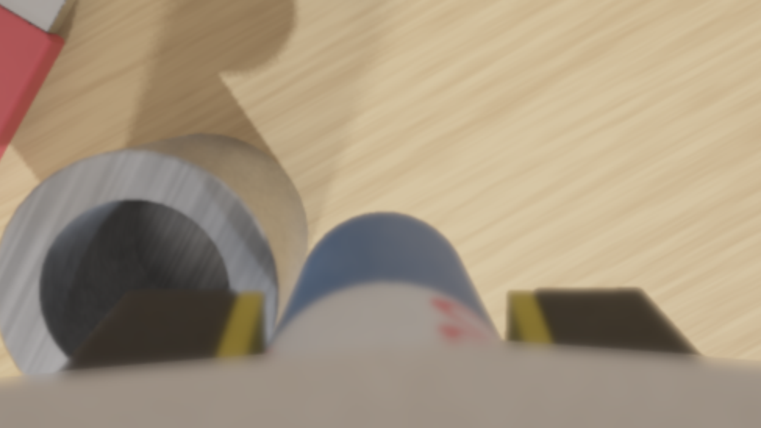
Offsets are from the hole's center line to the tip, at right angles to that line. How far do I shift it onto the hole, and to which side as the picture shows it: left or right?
30.4 mm to the left
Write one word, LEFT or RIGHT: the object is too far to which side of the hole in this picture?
RIGHT
